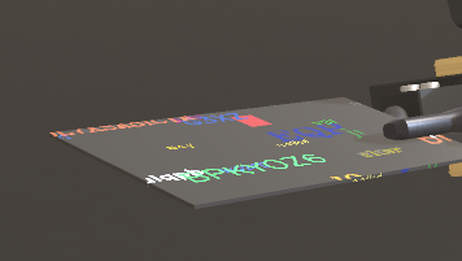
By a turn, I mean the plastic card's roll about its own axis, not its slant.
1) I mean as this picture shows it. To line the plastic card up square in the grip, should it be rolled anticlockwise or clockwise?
anticlockwise
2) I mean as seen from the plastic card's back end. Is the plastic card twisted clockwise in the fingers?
no
